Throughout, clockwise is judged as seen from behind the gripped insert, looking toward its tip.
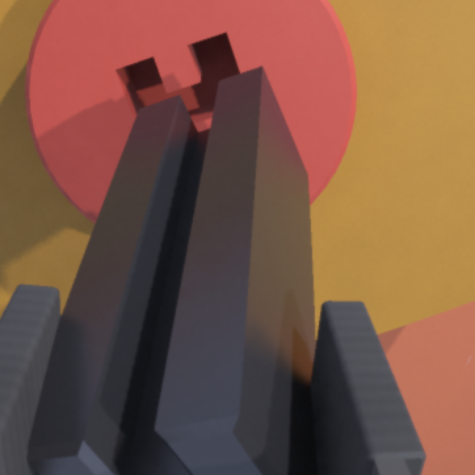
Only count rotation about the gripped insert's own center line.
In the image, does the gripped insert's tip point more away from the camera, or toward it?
Away

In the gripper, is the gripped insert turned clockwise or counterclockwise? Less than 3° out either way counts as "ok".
Counterclockwise
